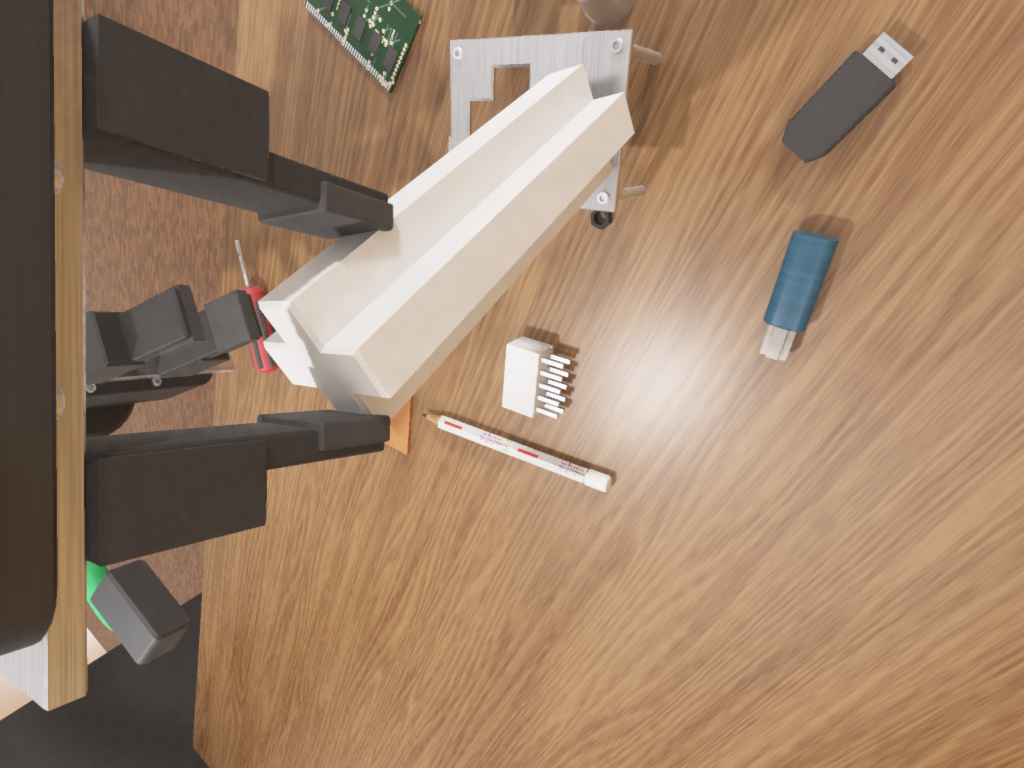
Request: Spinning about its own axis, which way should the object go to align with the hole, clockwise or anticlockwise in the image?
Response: It should go clockwise.
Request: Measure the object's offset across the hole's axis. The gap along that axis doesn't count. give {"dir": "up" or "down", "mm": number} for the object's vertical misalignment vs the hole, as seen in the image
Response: {"dir": "up", "mm": 1.8}
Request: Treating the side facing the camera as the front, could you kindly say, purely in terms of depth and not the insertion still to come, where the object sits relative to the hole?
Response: In front of it
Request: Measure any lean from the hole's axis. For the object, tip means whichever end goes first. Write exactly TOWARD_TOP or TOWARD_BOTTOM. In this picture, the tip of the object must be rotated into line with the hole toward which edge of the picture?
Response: TOWARD_BOTTOM
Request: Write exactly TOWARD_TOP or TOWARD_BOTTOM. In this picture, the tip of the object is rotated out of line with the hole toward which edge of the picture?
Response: TOWARD_TOP
